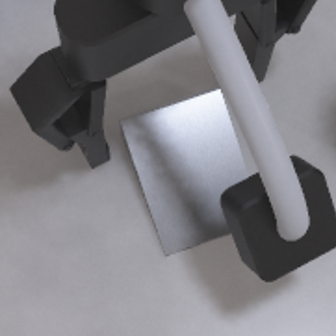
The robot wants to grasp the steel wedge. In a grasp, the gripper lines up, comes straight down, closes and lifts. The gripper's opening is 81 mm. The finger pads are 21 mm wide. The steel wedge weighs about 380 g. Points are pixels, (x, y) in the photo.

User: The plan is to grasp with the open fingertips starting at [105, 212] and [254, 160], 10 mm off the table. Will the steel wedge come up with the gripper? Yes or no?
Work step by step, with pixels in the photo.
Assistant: Way in: clear.
The fingers overlap it by 4 mm from their tips.
Width at the pads: 53 mm
Once gripped, the pads press on it head-on.
Weight: about 380 g
Center of mass: [185, 158], 11 mm horizontally from the middle of where it's gripped
The pads can hold that.
Answer: Yes
